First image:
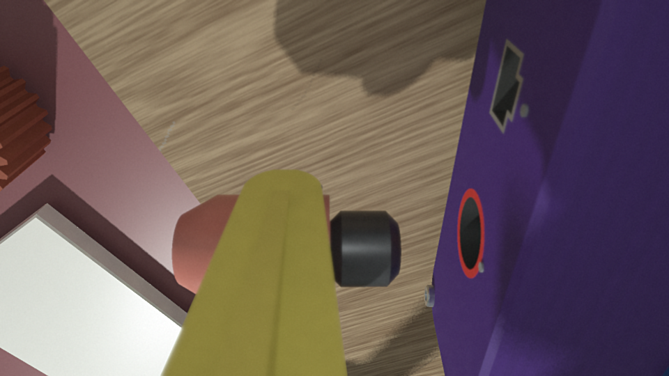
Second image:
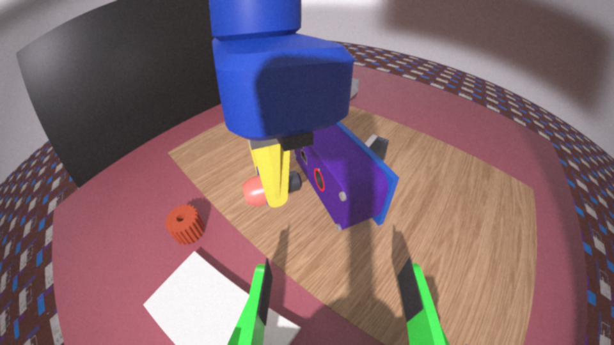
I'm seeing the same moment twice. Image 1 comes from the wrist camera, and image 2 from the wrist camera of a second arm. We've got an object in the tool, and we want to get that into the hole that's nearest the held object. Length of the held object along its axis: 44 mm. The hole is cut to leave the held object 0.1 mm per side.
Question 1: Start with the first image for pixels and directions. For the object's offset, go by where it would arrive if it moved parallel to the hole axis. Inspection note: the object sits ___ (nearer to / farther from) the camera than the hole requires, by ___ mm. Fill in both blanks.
Nearer to, 4.9 mm
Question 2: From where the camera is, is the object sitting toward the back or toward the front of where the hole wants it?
front
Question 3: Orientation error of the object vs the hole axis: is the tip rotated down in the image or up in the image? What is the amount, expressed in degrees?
Up, 1.8°
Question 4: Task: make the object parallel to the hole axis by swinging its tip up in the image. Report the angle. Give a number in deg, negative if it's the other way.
-1.8
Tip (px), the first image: [396, 248]
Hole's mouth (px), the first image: [469, 232]
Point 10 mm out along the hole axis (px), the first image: [423, 231]
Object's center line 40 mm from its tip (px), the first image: [202, 248]
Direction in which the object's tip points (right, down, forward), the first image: [1.00, 0.00, 0.02]
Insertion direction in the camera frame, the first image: [1.00, 0.03, -0.01]
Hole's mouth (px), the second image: [319, 179]
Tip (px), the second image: [299, 179]
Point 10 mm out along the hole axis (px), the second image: [307, 183]
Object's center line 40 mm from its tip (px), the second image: [249, 193]
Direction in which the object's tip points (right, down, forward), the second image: [0.92, -0.24, 0.30]
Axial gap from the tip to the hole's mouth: 16.6 mm
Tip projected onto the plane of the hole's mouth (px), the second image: [319, 173]
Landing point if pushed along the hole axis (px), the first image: [476, 250]
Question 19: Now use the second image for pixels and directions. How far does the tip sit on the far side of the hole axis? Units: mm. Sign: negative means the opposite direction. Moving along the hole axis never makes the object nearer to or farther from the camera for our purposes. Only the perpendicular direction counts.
-4.2
